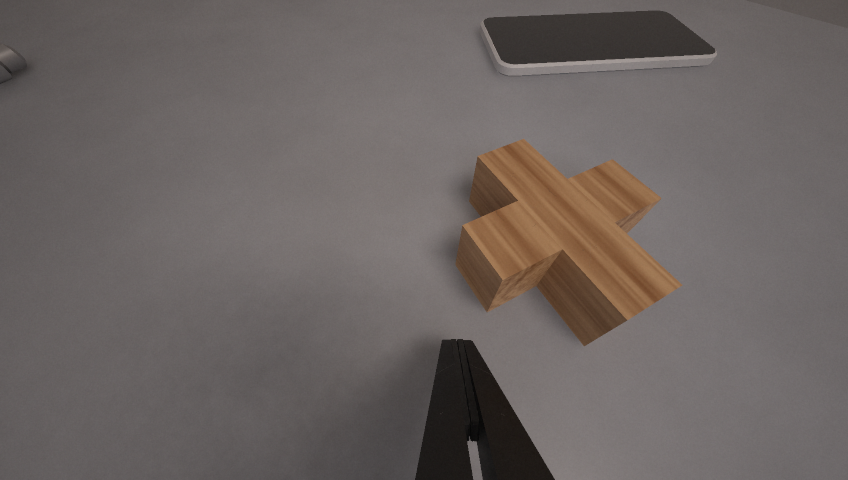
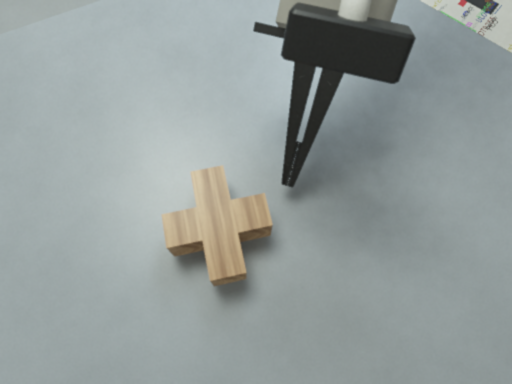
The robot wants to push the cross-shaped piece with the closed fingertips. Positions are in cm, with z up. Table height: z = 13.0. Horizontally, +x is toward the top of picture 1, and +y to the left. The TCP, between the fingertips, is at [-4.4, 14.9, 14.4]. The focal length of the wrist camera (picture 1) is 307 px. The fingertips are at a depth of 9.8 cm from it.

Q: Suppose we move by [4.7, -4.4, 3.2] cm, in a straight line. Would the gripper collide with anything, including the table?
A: Yes.

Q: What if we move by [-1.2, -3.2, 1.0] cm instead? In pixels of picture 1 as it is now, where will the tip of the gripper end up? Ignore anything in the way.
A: [579, 379]

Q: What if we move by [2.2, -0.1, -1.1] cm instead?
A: [453, 294]

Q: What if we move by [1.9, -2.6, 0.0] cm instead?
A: [527, 291]
